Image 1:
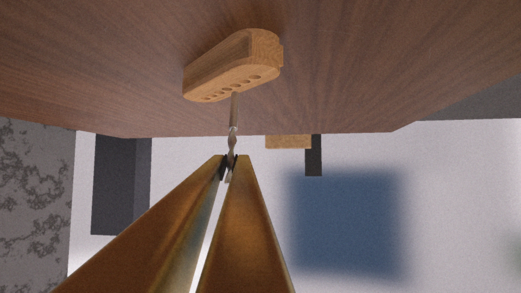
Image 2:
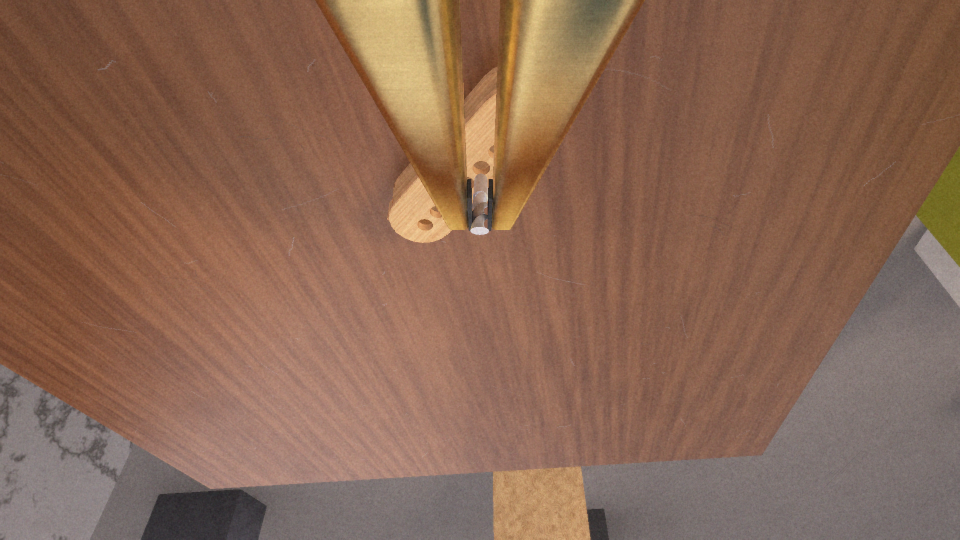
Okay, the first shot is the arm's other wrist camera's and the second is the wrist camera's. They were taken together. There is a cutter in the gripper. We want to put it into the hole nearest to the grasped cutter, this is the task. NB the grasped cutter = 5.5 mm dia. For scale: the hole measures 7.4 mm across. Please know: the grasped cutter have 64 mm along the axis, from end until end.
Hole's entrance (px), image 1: [235, 85]
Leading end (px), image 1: [235, 93]
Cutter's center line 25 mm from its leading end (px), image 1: [233, 124]
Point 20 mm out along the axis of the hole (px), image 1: [235, 115]
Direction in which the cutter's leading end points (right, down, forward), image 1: [0.01, -0.86, 0.50]
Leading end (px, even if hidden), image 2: [480, 179]
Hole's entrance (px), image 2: [481, 168]
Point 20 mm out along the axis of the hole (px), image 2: [481, 199]
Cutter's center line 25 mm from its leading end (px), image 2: [480, 195]
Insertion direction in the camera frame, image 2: [0.00, -0.75, 0.66]
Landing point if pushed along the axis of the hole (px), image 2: [480, 173]
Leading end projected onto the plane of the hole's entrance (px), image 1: [235, 86]
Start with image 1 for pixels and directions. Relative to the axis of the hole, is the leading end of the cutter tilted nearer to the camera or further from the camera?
Further
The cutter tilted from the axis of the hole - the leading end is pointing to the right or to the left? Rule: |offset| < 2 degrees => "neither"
Right
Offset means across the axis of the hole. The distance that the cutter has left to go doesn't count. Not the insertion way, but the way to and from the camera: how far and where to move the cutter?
2.5 mm closer to the camera
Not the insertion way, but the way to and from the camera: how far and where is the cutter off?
2.5 mm too far from the camera
